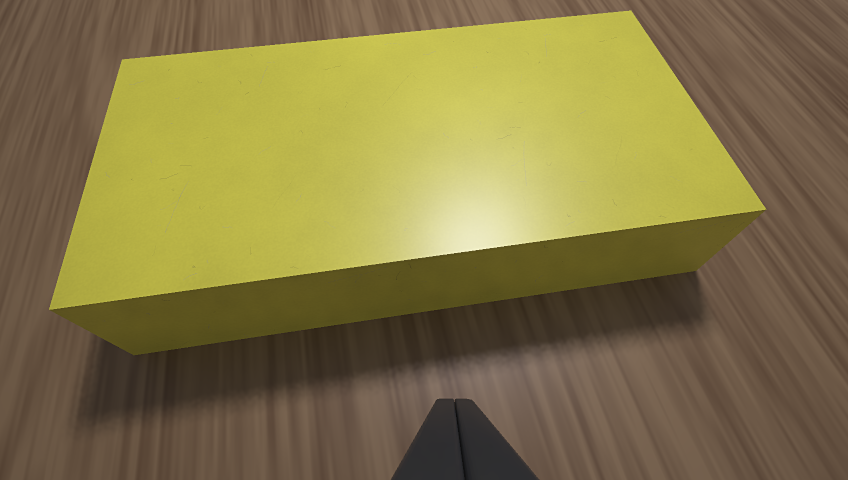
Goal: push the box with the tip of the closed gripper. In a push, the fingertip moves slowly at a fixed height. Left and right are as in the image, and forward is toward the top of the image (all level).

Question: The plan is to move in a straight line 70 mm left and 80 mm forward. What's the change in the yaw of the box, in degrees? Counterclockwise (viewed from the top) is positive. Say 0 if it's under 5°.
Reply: -26

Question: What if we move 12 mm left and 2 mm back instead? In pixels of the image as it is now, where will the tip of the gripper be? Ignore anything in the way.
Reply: [417, 411]

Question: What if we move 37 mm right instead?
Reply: [563, 404]
